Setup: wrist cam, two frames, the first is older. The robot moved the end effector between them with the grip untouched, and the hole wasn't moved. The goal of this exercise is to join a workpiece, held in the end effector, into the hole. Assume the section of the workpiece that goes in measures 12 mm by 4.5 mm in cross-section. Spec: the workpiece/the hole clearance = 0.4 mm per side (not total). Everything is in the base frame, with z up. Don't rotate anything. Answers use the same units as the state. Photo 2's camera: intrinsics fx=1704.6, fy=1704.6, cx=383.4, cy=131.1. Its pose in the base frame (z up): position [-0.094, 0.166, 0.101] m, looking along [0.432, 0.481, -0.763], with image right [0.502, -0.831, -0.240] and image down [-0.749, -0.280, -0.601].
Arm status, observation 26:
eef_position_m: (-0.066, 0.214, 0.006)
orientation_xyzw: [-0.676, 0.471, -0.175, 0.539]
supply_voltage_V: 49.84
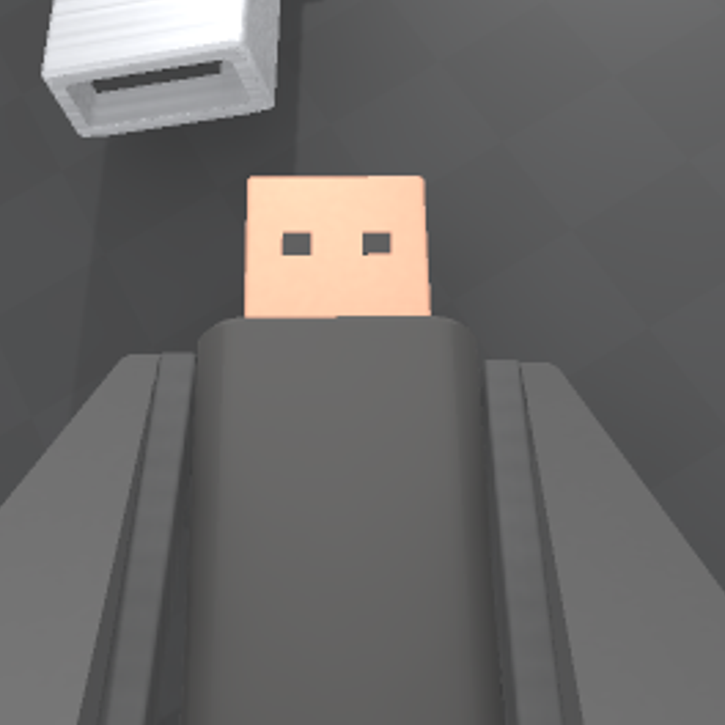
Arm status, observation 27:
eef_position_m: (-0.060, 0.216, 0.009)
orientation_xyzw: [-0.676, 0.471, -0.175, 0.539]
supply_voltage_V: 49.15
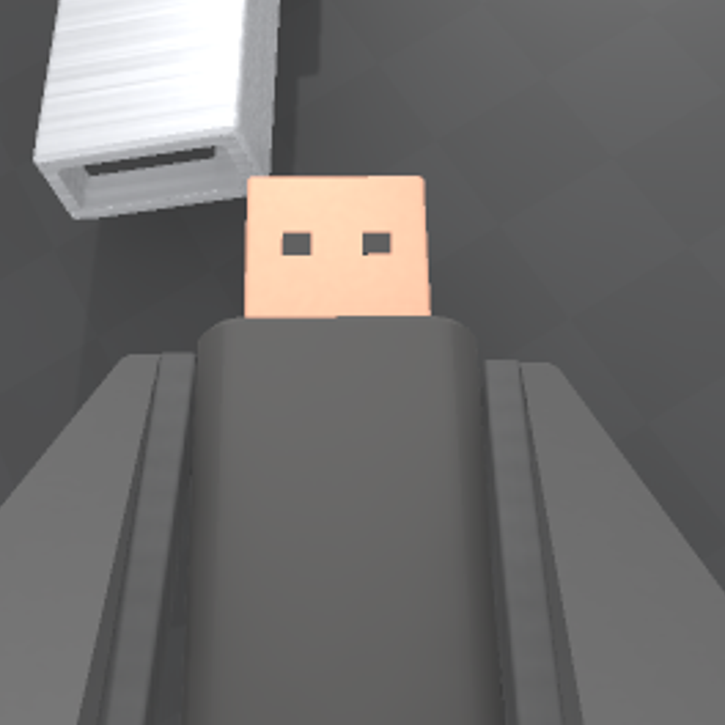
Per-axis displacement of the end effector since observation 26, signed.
(0.006, 0.002, 0.003)

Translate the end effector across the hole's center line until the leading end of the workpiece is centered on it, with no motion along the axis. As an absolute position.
(-0.067, 0.228, 0.009)
